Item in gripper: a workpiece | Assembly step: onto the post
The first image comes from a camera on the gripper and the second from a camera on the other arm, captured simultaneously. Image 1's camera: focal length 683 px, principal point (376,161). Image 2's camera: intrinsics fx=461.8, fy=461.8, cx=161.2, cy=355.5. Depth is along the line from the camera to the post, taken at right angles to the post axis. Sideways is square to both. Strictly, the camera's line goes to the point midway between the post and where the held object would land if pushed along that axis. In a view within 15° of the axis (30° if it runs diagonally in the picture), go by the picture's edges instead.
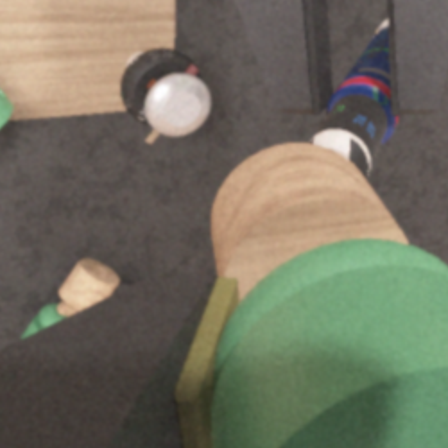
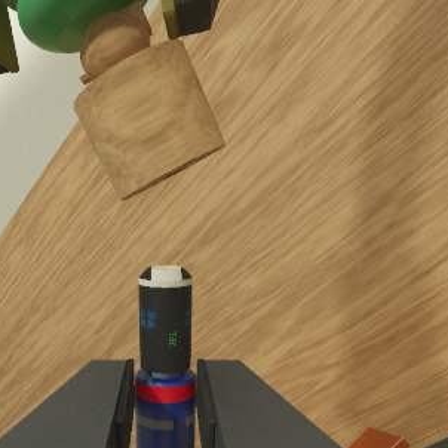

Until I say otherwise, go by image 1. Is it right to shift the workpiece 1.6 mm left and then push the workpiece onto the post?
No. That move goes the wrong way. Swing the workpiece's rear end 22° left and 16° away from the camera, pivoting on its leading end. Move the workpiece 1.6 mm right. Then guide it straight on.
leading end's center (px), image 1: (293,218)
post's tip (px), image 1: (332,168)
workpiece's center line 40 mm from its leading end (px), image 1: (369,404)
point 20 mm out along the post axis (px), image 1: (301,227)
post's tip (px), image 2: (165,267)
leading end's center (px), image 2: (172,174)
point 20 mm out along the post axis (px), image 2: (165,167)
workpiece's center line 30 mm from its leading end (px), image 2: (99,16)
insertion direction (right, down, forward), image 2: [0.00, 0.95, 0.31]
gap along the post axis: 18.7 mm
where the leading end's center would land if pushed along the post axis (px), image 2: (171,268)
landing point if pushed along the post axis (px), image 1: (324,164)
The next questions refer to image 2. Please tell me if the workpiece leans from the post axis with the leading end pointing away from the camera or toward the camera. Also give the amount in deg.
away, 2°
